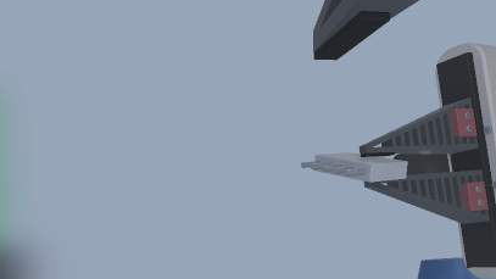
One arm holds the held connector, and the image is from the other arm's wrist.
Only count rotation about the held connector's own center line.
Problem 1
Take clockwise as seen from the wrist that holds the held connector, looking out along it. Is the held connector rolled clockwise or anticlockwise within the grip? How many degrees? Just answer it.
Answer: 18° anticlockwise
